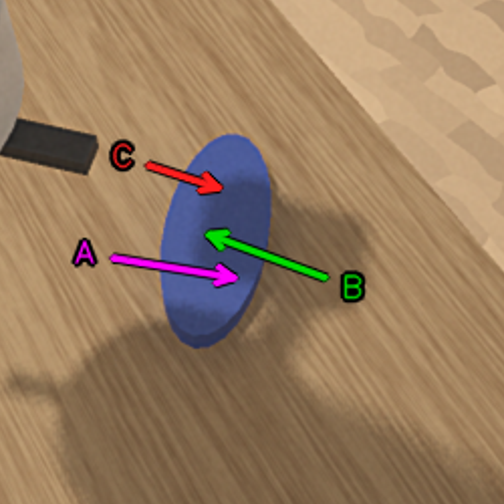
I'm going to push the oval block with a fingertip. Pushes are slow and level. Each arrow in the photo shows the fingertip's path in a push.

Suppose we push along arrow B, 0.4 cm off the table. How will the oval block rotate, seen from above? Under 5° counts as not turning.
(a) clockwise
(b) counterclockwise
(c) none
c
